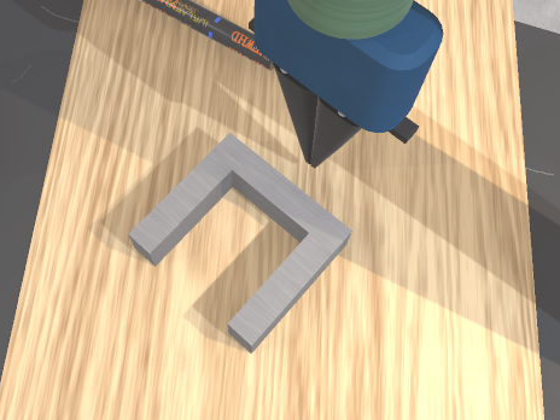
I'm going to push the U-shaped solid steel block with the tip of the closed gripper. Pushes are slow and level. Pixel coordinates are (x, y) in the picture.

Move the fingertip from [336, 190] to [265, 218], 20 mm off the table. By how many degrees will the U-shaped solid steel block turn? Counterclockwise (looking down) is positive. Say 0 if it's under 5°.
0
